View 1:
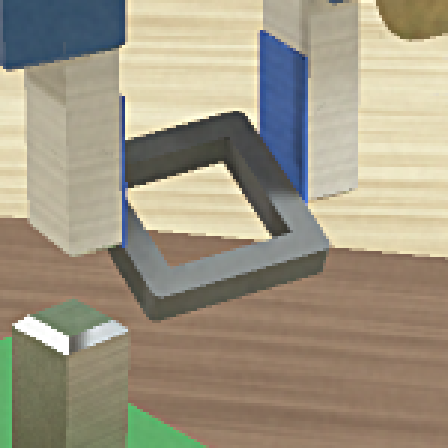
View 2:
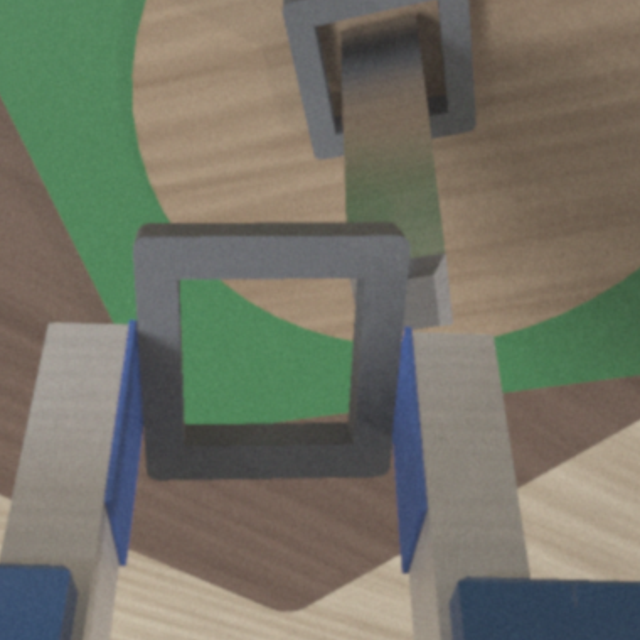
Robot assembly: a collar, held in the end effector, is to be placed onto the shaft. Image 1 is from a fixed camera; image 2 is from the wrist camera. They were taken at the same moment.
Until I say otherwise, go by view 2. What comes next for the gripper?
Swing the collar's back end 7° left and 23° away from the camera, pivoting on its leading end. Twist it 14° counterclockwise, as seen from its back end. Shift the collar 16 mm right and 7 mm away from the camera. Then slide it straight on.
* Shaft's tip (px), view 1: x=71, y=317
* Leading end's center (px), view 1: x=194, y=226
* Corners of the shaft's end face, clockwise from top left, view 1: x=28, y=315, x=73, y=297, x=113, y=319, x=68, y=337
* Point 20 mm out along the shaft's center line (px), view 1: x=73, y=192
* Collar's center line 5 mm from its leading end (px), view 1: x=199, y=204
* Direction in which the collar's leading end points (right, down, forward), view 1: [-0.08, 0.68, 0.73]
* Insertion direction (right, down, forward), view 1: [0.01, 0.91, 0.41]
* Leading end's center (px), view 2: x=267, y=346
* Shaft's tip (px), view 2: x=402, y=306
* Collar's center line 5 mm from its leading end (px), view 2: x=270, y=364
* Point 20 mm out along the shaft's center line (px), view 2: x=412, y=427
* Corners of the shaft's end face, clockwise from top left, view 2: x=363, y=286, x=433, y=274, x=439, y=326, x=373, y=335
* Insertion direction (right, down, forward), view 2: [0.04, -0.80, 0.60]
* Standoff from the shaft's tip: 13 mm
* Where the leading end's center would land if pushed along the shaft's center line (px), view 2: x=271, y=267
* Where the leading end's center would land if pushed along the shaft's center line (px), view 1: x=191, y=310
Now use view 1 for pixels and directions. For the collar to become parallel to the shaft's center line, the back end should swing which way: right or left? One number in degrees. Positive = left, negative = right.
7
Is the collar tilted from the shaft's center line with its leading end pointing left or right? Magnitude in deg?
7° left
